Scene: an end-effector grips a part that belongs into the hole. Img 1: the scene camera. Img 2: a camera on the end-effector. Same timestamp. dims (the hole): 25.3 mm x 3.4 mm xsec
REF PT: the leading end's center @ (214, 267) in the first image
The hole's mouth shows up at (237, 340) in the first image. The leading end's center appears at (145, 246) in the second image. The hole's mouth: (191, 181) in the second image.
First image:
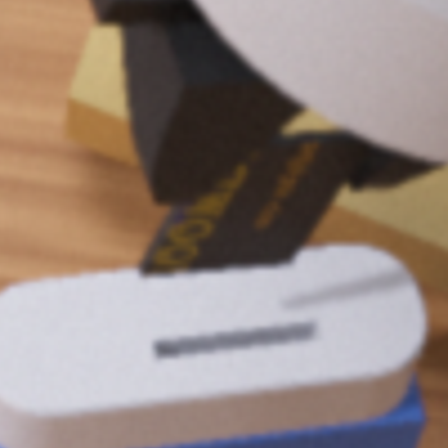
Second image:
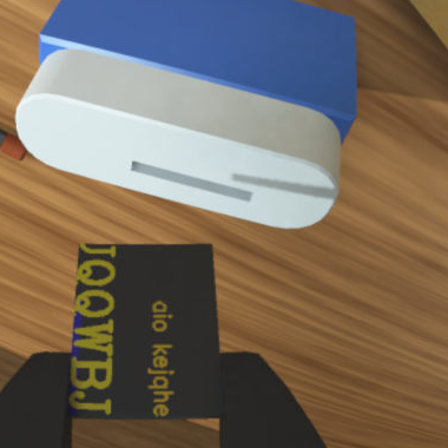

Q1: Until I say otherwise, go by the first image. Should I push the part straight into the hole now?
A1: No. Tilt the part's rear end 13° left and 6° closer to the camera, pivoting on its leading end. Twist it 6° clockwise, as seen from its rear end. Shift the part 5.4 mm right. Then push it straight in.
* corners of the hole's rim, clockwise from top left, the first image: (151, 340), (317, 320), (322, 339), (155, 360)
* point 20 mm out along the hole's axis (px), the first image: (252, 270)
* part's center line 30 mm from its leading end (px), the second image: (145, 406)
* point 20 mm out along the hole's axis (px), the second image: (169, 265)
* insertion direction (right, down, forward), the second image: [0.25, -0.69, 0.68]
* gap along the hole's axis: 18.7 mm
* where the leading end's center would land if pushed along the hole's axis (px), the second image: (168, 169)
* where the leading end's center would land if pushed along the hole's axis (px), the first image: (200, 332)
